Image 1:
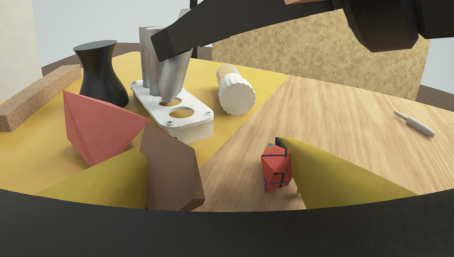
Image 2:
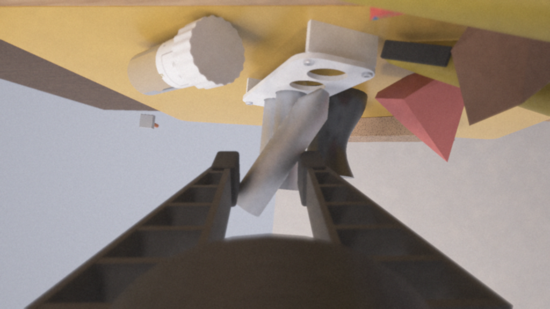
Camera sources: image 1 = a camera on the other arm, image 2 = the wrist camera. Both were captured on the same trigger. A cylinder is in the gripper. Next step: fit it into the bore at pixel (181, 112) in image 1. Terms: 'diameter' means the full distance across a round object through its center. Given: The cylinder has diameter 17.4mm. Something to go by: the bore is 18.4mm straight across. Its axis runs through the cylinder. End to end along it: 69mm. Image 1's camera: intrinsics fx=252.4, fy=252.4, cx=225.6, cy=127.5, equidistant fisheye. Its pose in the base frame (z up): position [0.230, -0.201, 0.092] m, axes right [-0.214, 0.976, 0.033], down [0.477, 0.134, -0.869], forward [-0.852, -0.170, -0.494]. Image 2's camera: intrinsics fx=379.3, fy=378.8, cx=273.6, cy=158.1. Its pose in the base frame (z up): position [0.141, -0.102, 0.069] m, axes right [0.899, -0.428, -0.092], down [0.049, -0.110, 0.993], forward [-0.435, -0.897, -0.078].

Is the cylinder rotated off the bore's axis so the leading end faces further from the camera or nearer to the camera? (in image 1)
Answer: Nearer
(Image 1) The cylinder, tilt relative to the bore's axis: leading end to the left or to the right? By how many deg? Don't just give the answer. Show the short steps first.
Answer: Leading end at (165, 102)
30 mm back along its center line: (176, 62)
If it were straight, that would be at (163, 61)
The difference has a component of 13.4 px to the right
At about 1.44 px/mm, that's 13.4 / 1.44 = 9.3 mm
Its rear end leans asin(9.3 / 30) = 18° that way, so its leading end points to the left
=> Left, 18°
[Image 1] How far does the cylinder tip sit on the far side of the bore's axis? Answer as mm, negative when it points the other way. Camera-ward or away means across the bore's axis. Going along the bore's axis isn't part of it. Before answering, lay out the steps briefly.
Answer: Image 1: leading end at (165, 102), bore at (181, 112)
Image 2: leading end at (324, 91), bore at (326, 75)
Let g be the gap along the axis, d the offset away from image 1's camera, and s the offset to the right in image 1
s ≈ -10.3 mm
In image 1 it looks 7.6 mm out along the axis: 0.9 g + 0.44 d + 0.01 s = 7.6
In image 2 it looks -0.3 mm across the axis (right is positive): -0.72 d - 0.69 s = -0.3
Solving: g = 3.5 mm, d = 10.3 mm
=> 10.3
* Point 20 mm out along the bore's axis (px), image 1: (180, 84)
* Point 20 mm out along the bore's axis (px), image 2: (323, 118)
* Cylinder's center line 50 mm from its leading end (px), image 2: (266, 174)
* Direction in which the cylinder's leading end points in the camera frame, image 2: [0.57, -0.82, -0.04]
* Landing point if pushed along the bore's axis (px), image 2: (325, 84)
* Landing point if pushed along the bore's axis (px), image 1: (166, 107)
